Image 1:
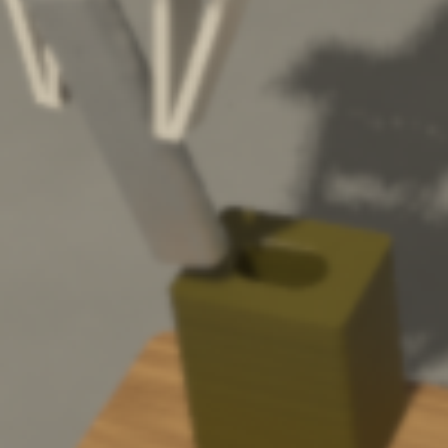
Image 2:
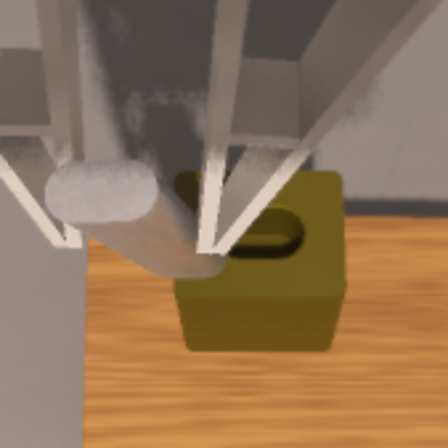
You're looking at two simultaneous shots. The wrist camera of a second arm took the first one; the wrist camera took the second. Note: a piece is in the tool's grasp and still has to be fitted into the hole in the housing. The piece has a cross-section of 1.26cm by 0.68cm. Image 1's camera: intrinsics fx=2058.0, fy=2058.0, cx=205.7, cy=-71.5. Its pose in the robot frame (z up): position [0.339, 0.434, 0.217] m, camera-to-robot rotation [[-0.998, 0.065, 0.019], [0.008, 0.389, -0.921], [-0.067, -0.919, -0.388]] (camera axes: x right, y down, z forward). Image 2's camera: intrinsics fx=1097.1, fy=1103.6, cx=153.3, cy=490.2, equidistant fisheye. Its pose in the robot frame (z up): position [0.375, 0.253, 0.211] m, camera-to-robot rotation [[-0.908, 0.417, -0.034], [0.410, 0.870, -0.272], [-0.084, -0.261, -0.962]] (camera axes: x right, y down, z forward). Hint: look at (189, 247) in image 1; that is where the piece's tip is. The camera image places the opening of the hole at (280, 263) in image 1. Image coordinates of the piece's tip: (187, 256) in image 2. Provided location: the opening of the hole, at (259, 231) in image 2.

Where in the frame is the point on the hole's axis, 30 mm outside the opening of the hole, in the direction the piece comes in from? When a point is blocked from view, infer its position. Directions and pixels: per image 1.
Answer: (258, 92)

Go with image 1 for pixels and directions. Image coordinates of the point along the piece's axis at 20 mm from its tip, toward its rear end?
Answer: (143, 151)

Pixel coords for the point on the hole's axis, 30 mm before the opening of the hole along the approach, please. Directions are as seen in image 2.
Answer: (260, 150)

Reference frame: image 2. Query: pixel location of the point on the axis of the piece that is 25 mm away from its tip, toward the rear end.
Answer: (152, 230)

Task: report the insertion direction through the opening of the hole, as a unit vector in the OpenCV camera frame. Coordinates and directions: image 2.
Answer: [0.09, 0.14, 0.99]

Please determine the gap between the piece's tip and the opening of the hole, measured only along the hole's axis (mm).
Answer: 5.1

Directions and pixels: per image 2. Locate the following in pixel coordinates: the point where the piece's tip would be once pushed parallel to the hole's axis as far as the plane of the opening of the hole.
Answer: (188, 267)

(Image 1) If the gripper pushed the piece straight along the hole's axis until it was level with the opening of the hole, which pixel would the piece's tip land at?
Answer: (194, 275)

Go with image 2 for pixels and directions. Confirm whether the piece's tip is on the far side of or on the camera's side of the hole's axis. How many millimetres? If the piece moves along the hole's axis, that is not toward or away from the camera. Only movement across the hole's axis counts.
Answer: 5.2 mm to the camera's side

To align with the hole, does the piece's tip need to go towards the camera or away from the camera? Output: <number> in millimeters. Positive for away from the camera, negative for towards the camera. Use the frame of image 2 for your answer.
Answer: +5.2

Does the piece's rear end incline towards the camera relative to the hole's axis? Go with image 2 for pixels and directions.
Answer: Yes

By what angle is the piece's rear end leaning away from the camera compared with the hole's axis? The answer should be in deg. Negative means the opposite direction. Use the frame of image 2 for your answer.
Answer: -12
